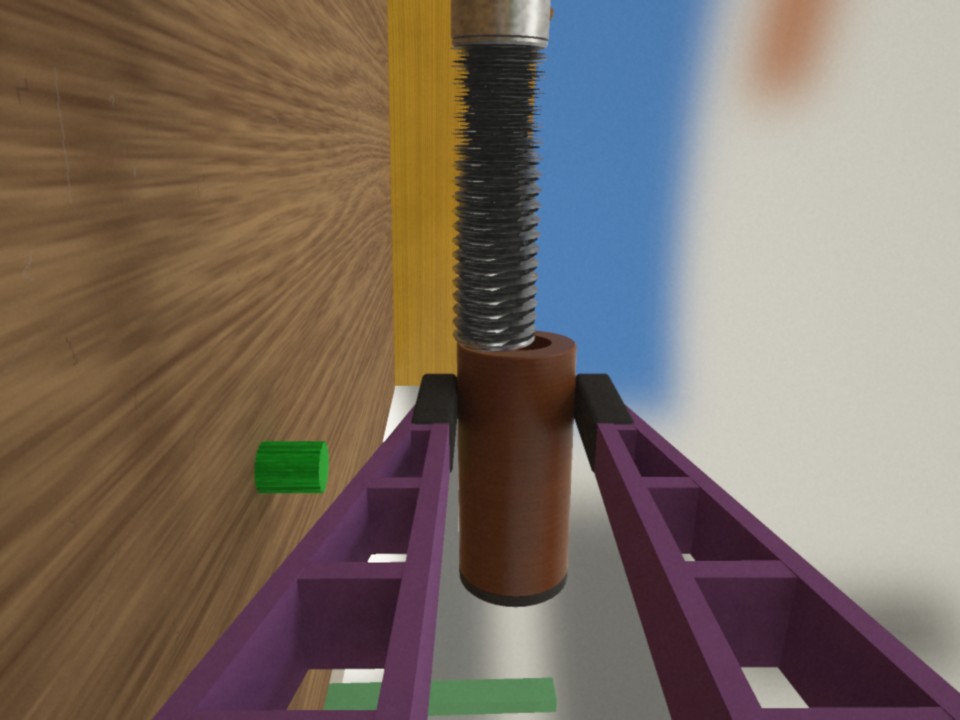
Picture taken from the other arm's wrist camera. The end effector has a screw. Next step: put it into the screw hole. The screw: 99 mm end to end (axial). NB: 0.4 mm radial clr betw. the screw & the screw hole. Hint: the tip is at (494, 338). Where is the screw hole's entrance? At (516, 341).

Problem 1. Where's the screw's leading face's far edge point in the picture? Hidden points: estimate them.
(495, 325)
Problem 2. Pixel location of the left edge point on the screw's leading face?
(456, 337)
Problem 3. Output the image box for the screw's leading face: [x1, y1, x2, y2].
[456, 325, 532, 352]
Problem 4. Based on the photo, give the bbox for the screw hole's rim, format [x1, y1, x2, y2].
[481, 334, 551, 350]
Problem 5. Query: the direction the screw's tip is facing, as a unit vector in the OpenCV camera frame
[-0.01, 0.92, 0.39]
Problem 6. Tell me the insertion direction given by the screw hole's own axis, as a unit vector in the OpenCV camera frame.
[0.00, 0.96, 0.27]
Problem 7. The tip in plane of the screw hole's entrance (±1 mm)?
no
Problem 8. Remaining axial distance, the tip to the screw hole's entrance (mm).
7.8 mm
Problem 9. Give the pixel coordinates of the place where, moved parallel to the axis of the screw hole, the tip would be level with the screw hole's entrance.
(493, 377)
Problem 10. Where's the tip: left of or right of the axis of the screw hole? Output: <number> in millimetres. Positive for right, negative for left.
-4.7
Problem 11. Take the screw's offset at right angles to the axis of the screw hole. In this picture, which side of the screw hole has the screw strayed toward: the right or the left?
It has strayed toward the left.
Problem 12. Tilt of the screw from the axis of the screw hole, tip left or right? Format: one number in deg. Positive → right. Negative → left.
-1
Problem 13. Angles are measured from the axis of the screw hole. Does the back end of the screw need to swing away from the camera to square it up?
Yes
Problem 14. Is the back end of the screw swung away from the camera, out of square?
No
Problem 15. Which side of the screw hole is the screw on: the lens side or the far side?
the lens side
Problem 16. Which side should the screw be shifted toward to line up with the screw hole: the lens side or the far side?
the far side
